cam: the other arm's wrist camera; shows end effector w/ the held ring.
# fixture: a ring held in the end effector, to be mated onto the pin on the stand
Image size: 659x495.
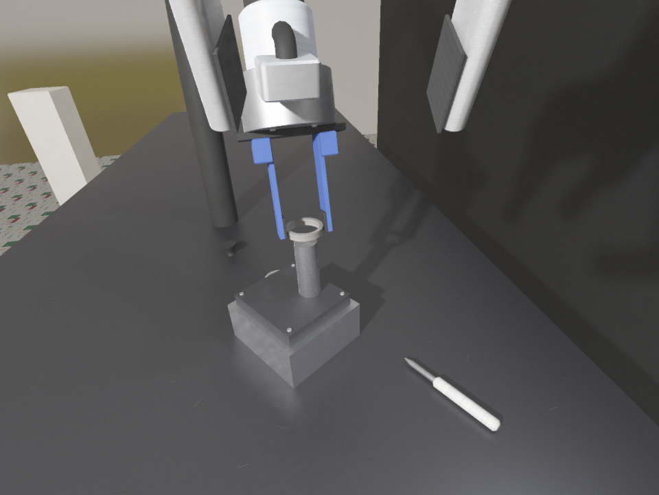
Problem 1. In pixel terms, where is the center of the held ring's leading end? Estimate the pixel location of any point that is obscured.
(304, 232)

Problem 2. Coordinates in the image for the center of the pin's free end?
(305, 241)

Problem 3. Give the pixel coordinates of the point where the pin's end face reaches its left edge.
(293, 242)

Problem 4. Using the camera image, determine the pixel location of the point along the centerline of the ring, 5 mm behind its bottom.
(304, 227)

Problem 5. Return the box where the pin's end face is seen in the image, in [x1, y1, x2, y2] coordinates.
[293, 235, 316, 247]

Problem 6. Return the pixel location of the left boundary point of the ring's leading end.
(285, 234)

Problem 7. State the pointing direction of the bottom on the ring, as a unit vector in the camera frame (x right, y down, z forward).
[0.04, 0.85, 0.52]

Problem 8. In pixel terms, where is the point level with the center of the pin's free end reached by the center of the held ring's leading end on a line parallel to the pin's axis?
(305, 241)

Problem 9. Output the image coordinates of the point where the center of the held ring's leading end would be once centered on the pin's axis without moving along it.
(304, 232)

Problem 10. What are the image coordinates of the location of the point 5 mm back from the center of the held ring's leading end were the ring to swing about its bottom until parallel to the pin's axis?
(304, 227)

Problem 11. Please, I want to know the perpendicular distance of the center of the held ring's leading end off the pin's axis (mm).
0.7
